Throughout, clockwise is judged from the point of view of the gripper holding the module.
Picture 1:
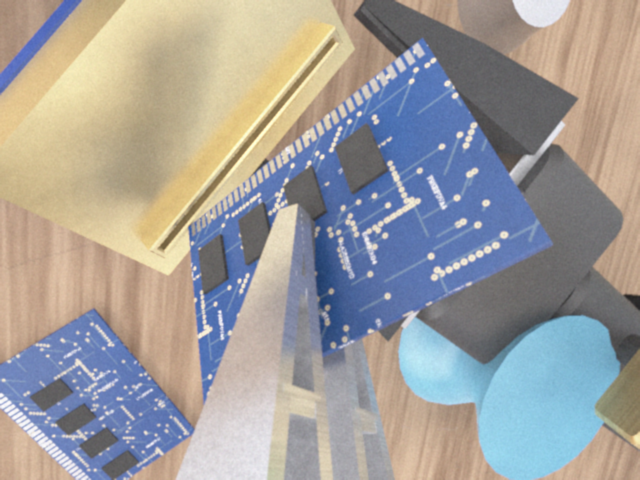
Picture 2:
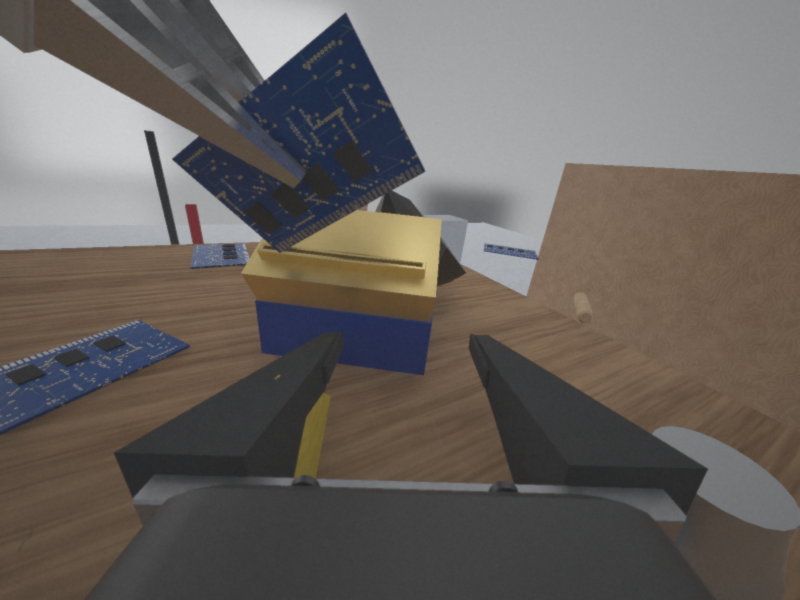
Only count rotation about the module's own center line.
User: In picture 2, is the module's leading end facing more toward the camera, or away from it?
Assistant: away
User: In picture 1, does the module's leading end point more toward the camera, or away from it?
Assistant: away
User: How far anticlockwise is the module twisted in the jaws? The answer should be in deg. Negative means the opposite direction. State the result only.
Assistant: 10.2
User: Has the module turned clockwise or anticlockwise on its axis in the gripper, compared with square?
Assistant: anticlockwise
